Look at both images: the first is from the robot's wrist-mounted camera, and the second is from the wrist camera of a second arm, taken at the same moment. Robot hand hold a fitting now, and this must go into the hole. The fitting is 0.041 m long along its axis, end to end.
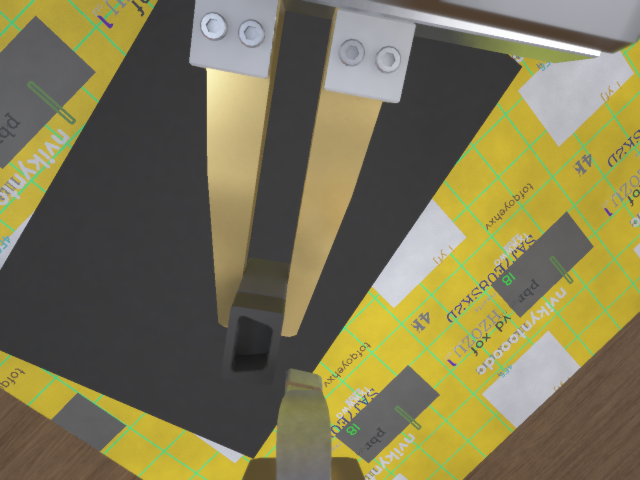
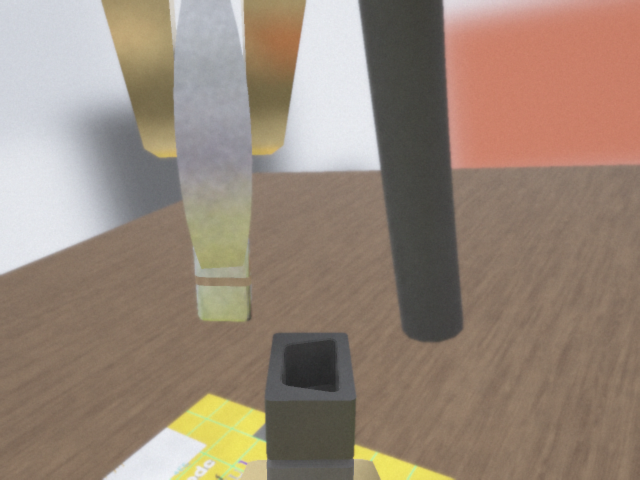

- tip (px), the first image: (304, 394)
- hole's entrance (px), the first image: (252, 346)
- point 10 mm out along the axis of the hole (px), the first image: (246, 369)
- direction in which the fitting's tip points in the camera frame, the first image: [-0.03, -0.30, 0.95]
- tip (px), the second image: (225, 305)
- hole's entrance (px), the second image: (310, 362)
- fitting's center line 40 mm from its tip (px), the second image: (208, 15)
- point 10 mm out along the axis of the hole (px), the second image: (310, 298)
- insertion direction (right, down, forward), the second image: [-0.01, 0.95, 0.32]
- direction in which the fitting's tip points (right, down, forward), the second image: [0.01, 0.96, 0.27]
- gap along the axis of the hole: 6 mm
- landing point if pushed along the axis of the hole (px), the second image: (227, 340)
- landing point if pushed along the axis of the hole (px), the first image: (304, 380)

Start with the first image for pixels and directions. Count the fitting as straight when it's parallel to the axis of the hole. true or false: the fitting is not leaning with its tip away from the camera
true

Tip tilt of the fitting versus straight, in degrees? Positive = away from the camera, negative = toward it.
-3°

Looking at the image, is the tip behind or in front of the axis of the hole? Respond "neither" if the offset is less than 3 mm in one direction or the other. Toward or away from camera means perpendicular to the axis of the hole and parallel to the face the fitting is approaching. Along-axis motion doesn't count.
behind

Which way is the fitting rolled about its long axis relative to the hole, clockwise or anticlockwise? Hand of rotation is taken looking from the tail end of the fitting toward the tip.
anticlockwise

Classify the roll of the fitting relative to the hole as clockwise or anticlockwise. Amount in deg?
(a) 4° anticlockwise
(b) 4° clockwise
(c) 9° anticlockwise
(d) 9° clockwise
c

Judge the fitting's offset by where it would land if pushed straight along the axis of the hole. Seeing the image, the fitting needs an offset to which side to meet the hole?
The left

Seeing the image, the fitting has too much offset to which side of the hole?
The right

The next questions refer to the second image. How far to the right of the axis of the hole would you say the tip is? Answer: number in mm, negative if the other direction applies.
-12
